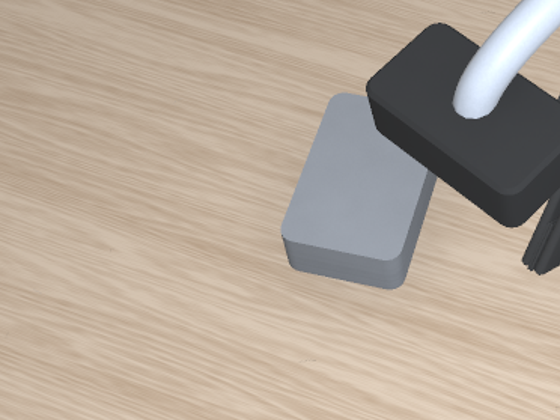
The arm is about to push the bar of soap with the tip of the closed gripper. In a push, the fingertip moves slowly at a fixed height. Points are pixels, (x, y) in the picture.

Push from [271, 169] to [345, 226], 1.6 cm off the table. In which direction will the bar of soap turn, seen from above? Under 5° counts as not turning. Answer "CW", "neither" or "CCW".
CCW
